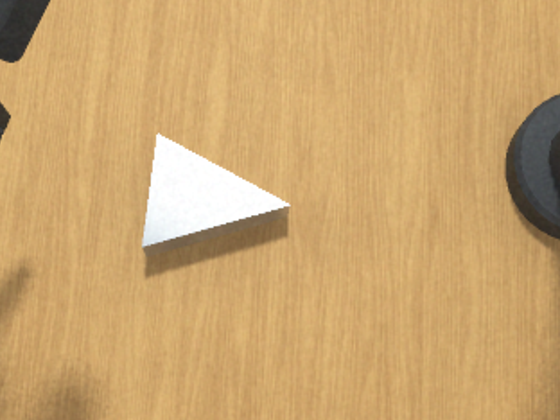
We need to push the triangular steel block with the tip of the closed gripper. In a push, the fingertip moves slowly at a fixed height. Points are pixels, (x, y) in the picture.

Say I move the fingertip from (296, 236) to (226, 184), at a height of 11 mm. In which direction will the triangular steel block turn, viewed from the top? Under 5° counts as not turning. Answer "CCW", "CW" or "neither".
CCW
